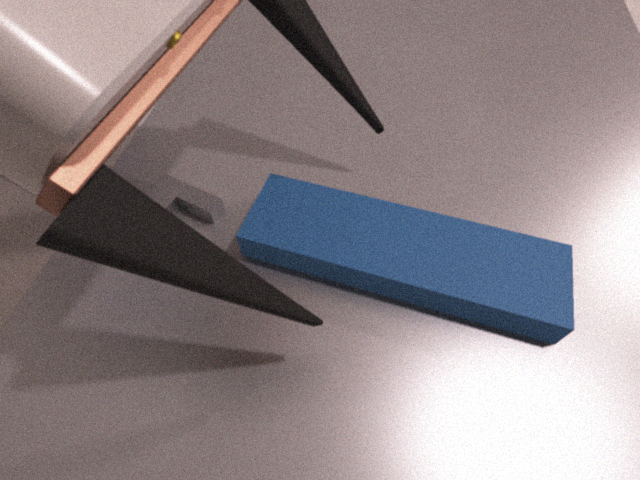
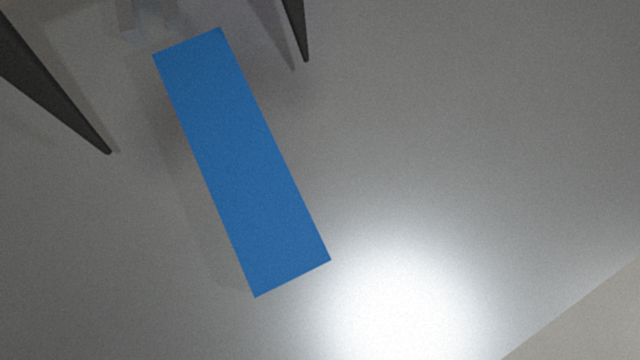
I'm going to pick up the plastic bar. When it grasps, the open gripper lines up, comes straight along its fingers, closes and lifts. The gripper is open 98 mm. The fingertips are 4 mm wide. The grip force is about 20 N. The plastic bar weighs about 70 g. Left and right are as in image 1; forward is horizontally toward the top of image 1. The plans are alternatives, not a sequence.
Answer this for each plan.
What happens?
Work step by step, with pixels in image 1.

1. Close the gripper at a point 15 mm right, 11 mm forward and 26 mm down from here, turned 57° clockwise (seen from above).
Open fingertips: (281, 251) and (477, 203)
Their height above the table: 2 mm
Way in: a finger hits the plastic bar at (269, 210).
Answer: A finger hits the plastic bar on the way in.

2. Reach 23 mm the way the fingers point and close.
Open fingertips: (363, 351) and (409, 164)
Their height above the table: 11 mm
Way in: clear.
The fingers overlap it by 7 mm from their tips.
Width at the pads: 38 mm
Once gripped, the pads press on it head-on.
Weight: about 70 g
Center of mass: (398, 250)
The pads can hold that.
Answer: It's held firmly, and lifts cleanly.

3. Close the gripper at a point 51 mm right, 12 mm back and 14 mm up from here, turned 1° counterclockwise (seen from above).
Open fingertips: (499, 340) and (505, 124)
Their height above the table: 41 mm
Way in: clear.
Between the pads: nothing. They close 35 mm to the side of it.
Answer: The fingers miss it, and close on air.

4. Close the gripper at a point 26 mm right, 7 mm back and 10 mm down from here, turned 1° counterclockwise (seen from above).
Open fingertips: (399, 353) and (432, 159)
Their height above the table: 17 mm
Way in: clear.
Between the pads: nothing. They close 1 mm short of it.
Answer: The fingers miss it, and close on air.

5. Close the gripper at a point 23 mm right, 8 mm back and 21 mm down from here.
Open fingertips: (382, 363) and (423, 175)
Their height above the table: 7 mm
Way in: clear.
The fingers overlap it by 14 mm from their tips.
Width at the pads: 38 mm
Once gripped, the pads press on it head-on.
Weight: about 70 g
Center of mass: (398, 250)
The pads can hold that.
Answer: It's held firmly, and lifts cleanly.
